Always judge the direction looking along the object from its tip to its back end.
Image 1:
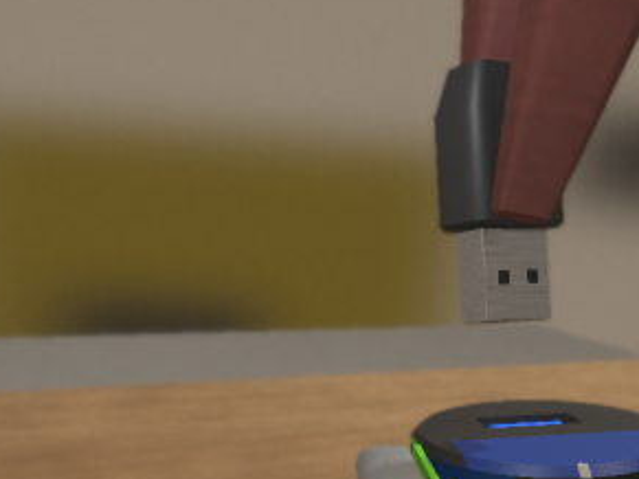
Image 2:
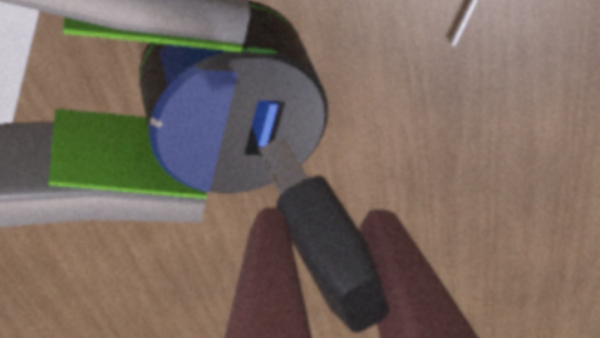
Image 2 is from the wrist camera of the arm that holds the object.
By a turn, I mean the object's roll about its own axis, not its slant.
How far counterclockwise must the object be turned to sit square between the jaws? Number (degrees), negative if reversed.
31
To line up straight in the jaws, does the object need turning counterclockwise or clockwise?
counterclockwise
